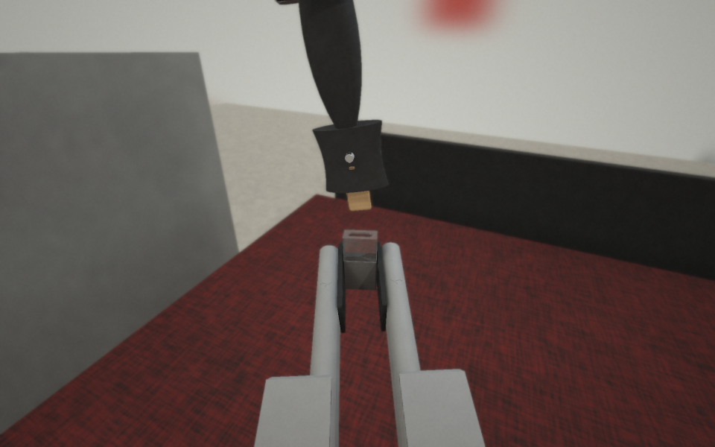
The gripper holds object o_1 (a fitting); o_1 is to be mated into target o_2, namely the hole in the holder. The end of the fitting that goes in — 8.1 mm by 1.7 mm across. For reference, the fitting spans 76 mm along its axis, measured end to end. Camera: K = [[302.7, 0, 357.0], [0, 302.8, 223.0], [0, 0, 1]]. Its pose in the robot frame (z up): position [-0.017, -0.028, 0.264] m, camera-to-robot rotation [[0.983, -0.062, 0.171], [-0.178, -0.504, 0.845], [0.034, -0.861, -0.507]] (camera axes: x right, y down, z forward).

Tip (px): (360, 209)
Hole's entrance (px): (360, 234)
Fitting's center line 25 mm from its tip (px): (349, 142)
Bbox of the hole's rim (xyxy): [348, 232, 371, 236]
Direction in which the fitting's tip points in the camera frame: [0.15, 0.83, 0.54]
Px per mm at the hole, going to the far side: 1.5
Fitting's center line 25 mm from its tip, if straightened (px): (359, 140)
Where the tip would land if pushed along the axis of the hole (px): (360, 227)
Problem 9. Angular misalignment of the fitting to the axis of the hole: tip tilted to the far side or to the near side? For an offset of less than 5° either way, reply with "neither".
neither
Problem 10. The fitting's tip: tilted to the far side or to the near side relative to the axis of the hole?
Far side
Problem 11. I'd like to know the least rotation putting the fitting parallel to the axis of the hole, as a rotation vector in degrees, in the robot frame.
[-2, 8, 0]
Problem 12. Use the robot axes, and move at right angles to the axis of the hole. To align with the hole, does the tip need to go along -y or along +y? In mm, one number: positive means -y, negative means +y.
4.9
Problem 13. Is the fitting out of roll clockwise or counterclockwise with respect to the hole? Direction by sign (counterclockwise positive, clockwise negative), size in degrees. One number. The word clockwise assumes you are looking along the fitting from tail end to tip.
0
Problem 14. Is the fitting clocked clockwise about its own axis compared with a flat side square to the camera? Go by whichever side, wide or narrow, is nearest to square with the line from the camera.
Yes
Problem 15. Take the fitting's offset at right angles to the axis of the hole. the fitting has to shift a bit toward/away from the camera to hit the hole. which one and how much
toward, 5.1 mm
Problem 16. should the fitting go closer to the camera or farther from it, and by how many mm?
closer to the camera, 5.1 mm
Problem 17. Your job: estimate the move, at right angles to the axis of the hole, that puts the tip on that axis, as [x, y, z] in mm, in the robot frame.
[-1.1, -4.9, 0.1]
